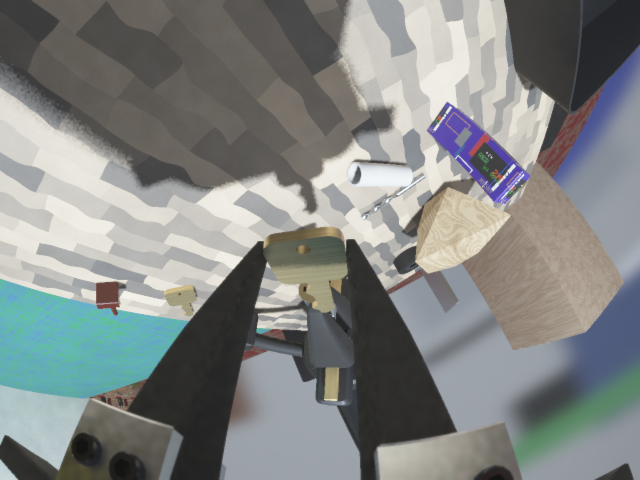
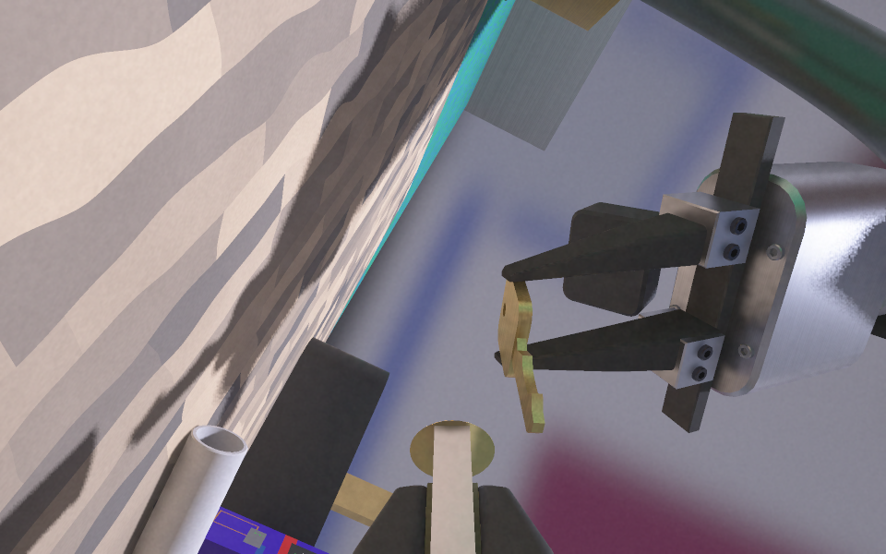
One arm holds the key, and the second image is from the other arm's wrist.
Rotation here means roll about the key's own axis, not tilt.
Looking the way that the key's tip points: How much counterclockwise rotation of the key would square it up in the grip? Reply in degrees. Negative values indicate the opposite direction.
-3
